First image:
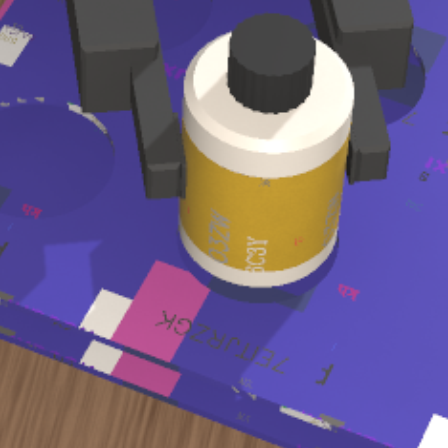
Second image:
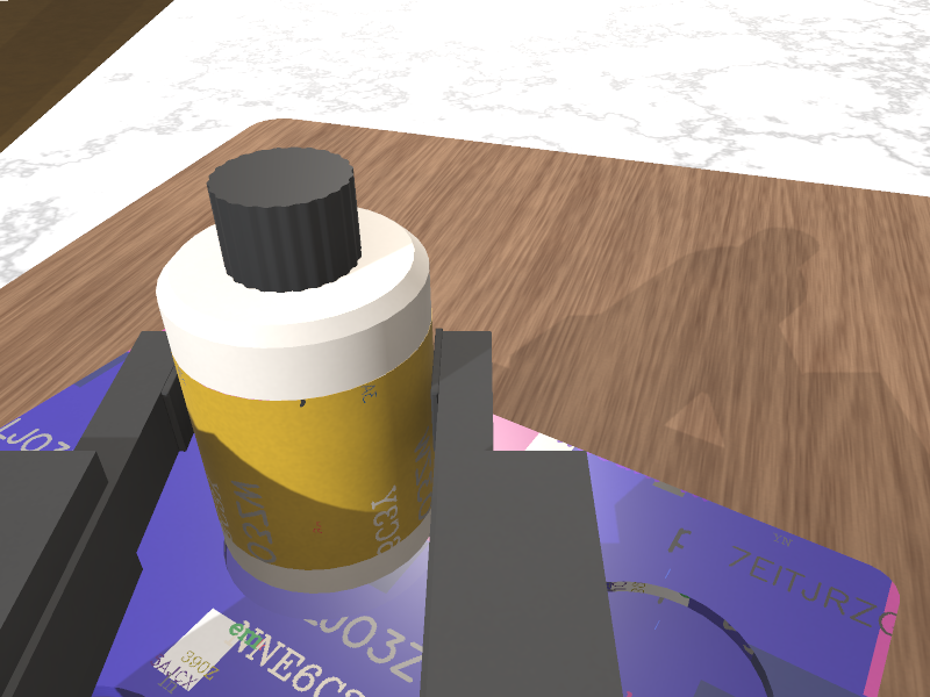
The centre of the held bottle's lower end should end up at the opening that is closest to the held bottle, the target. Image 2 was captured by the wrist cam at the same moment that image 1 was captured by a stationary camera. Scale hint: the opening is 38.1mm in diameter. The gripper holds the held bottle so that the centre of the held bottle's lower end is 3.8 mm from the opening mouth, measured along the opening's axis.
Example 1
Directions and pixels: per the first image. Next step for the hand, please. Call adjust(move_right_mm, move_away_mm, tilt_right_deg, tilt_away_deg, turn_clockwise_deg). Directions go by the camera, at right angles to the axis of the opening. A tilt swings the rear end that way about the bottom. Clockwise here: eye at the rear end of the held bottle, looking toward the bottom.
adjust(0.2, 0.3, 0, -1, 0)
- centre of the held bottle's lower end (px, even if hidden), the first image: x=257, y=229
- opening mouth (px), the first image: x=257, y=238
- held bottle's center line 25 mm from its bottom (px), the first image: x=263, y=160
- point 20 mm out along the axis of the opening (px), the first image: x=262, y=184
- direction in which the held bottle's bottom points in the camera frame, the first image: [-0.06, 0.60, 0.79]
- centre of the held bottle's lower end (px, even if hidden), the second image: x=334, y=512
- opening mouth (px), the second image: x=334, y=527
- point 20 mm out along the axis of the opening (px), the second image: x=321, y=443
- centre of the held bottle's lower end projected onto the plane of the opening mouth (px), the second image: x=336, y=526
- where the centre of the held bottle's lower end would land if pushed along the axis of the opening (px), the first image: x=256, y=239
